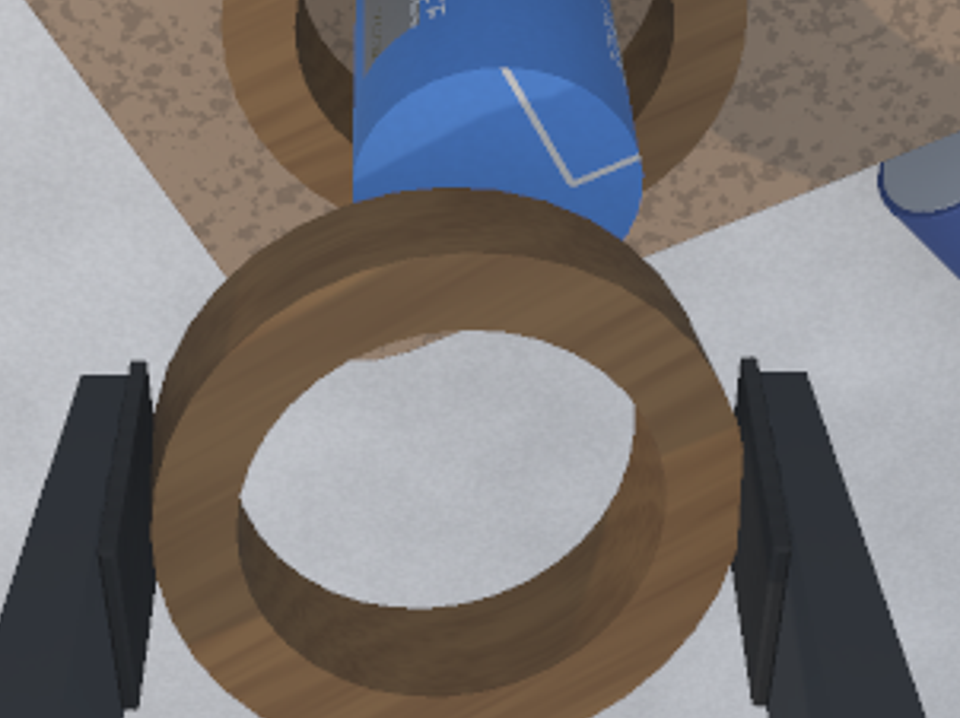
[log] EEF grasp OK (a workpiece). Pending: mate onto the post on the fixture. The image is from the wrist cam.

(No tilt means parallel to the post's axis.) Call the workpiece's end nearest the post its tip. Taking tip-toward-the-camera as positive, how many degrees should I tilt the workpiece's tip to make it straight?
10.8 degrees
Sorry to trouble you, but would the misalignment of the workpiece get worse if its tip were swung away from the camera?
Yes
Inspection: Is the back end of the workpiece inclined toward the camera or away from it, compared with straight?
The back end is inclined 10.8° toward the camera.
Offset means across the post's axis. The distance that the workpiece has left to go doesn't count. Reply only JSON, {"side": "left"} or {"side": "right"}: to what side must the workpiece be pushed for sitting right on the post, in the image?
{"side": "right"}
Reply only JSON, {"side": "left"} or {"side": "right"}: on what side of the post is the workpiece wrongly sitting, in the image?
{"side": "left"}
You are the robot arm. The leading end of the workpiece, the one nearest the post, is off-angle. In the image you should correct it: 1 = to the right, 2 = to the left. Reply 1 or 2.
1
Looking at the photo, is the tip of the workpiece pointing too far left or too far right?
It's pointing too far left.
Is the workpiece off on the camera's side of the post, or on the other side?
the other side
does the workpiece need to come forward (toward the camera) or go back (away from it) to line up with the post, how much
forward, 19.5 mm
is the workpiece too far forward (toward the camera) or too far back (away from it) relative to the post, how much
too far back, 19.5 mm
